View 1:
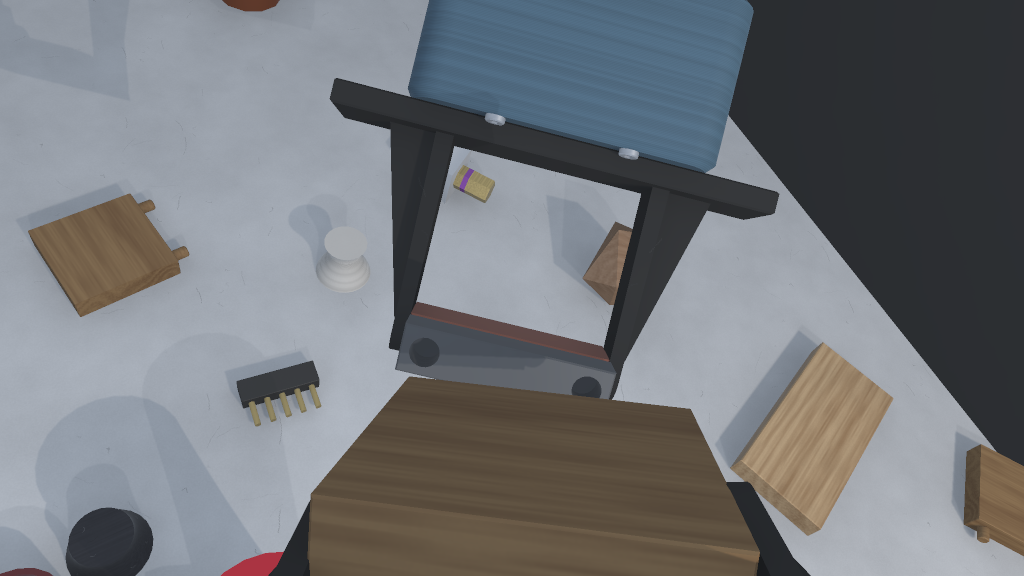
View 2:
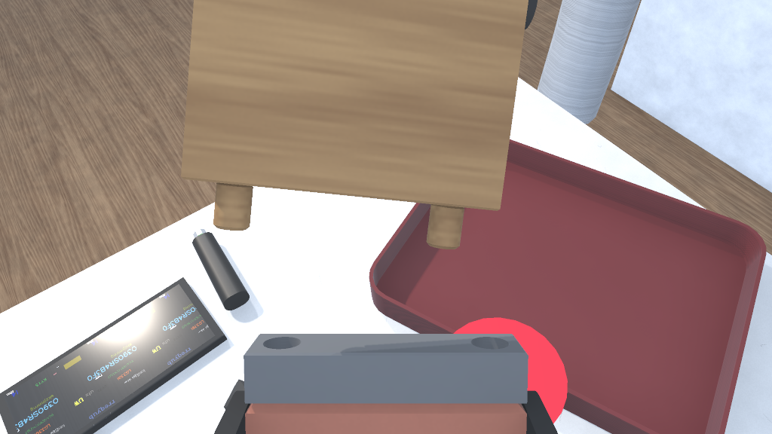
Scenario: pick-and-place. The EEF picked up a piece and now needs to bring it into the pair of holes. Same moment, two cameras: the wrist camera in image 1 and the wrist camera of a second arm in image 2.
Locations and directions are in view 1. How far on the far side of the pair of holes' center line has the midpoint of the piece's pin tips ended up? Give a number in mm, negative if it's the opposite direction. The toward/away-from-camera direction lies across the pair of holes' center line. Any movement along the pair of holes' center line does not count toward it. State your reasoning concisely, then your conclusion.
View 1: leading end at [546, 409], pair of holes at [506, 371]
View 2: leading end at [340, 237], pair of holes at [385, 342]
Let g be the gap along the axis, d the offset away from view 1's camera, and s the offset to the right in view 1
s ≈ 8.2 mm
In view 1 it looks 8.3 mm out along the axis: 0.3 g + 0.95 d - 0.07 s = 8.3
In view 2 it looks 19.5 mm out along the axis: 0.95 g + 0.3 d - 0.11 s = 19.5
Solving: g = 20.6 mm, d = 2.8 mm
Answer: +2.8
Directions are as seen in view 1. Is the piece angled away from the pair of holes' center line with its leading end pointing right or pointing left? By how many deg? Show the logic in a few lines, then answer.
Leading end at [546, 409]
50 mm back along its center line: [532, 517]
If it were straight, that would be at [568, 529]
The difference has a component of 34.8 px left
At about 6.81 px/mm, that's 34.8 / 6.81 = 5.1 mm
Its rear end leans asin(5.1 / 50) = 6° that way, so its leading end points right
Answer: 6° right
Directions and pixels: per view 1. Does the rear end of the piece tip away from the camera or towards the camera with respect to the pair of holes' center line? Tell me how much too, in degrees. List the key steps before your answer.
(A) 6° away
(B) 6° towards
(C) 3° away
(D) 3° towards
If it were straight, the piece would be seen about 21° from end-on
It's seen about 18° from end-on
Its rear end leans 21 - 18 = 3° towards the camera, so its leading end points away from the camera
Answer: D
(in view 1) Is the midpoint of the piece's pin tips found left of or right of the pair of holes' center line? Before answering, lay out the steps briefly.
Leading end at [546, 409], pair of holes at [506, 371]
Gap along the axis ≈ 20.6 mm
Pushed straight in, it lands at [541, 379]
Its miss has a component of 34.0 px right
Scale that way ≈ 4.14 px/mm
Offset = 34.0 / 4.14 = 8.2 mm
Answer: Right
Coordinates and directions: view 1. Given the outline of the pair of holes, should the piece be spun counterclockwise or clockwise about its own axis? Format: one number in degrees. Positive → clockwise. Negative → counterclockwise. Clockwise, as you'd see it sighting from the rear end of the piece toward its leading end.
+9
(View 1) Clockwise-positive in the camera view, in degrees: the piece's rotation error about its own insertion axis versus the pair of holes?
-9°
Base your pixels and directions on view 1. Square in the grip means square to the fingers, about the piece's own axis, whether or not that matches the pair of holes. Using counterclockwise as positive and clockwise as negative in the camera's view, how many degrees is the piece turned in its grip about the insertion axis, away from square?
-7°
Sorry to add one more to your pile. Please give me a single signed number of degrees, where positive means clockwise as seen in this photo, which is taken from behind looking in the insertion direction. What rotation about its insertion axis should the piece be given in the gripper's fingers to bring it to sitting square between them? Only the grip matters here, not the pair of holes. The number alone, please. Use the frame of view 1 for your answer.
-7
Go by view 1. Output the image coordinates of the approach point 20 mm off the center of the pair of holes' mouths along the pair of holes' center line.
[507, 399]
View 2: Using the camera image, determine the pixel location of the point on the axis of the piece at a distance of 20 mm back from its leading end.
[351, 132]
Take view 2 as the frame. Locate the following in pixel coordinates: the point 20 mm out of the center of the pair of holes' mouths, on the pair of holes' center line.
[385, 240]
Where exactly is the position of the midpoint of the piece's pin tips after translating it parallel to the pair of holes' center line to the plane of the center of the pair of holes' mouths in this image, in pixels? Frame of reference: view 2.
[341, 343]
